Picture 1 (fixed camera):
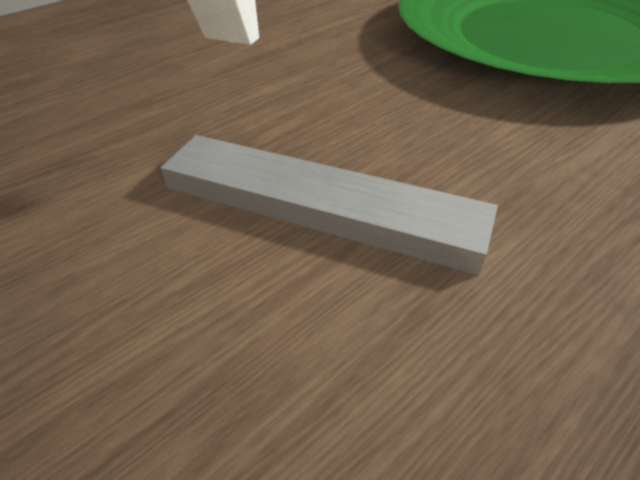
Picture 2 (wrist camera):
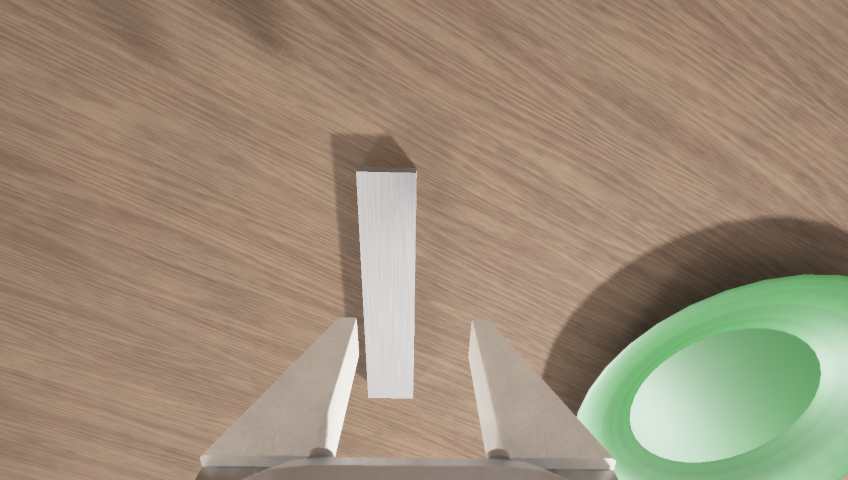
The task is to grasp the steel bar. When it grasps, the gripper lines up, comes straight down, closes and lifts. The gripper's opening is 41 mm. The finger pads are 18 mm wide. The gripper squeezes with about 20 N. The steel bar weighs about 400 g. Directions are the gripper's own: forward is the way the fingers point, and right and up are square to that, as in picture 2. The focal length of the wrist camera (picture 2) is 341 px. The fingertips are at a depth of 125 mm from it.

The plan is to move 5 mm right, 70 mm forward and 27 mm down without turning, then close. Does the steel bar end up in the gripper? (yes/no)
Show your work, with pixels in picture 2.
Open fingertips: [389, 295] and [459, 296]
Their height above the table: 4 mm
Way in: a finger hits the steel bar at [379, 313].
Answer: no

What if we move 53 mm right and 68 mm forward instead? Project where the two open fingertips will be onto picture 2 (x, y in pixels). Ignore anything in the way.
[476, 257] and [550, 259]

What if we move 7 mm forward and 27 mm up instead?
[357, 260] and [473, 262]
